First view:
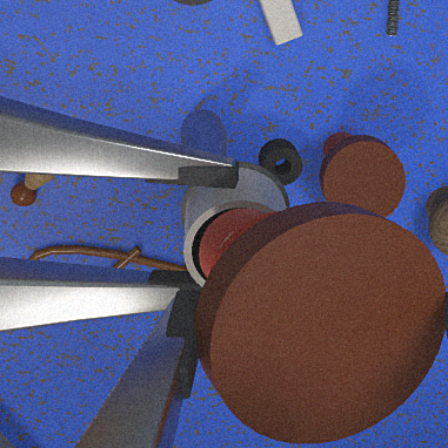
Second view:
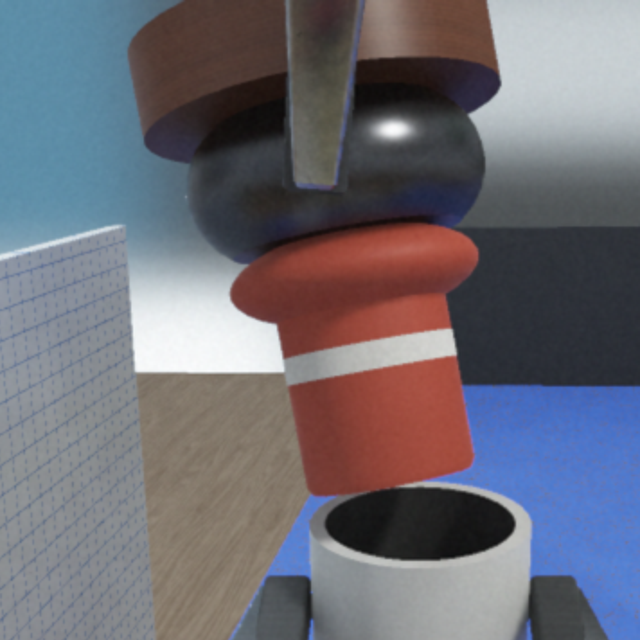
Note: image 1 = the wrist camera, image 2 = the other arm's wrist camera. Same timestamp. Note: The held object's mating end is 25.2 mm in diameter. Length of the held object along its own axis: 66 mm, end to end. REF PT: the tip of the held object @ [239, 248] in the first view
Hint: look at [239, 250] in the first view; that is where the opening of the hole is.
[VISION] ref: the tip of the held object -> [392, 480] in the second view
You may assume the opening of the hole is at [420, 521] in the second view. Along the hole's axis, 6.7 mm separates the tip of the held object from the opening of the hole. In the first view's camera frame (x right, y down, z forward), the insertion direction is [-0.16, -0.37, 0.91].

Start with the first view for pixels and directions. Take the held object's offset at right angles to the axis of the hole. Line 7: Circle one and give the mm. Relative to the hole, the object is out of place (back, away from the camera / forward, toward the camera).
Forward, toward the camera, 4.1 mm

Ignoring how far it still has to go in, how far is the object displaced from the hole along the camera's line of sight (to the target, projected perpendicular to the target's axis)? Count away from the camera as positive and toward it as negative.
-4.1 mm

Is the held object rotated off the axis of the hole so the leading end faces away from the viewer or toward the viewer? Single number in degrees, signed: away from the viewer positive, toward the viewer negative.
9

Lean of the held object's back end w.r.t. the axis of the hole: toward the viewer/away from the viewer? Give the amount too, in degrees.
9 deg toward
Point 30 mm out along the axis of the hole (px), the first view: [245, 302]
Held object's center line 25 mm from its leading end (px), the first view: [270, 274]
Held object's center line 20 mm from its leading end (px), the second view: [367, 347]
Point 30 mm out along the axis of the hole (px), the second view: [420, 326]
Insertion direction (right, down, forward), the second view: [0.00, 0.95, 0.32]
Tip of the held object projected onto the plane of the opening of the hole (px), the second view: [392, 522]
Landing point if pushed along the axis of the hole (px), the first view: [238, 238]

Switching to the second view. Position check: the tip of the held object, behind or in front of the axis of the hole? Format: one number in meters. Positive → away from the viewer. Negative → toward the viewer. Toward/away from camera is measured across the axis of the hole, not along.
-0.0003
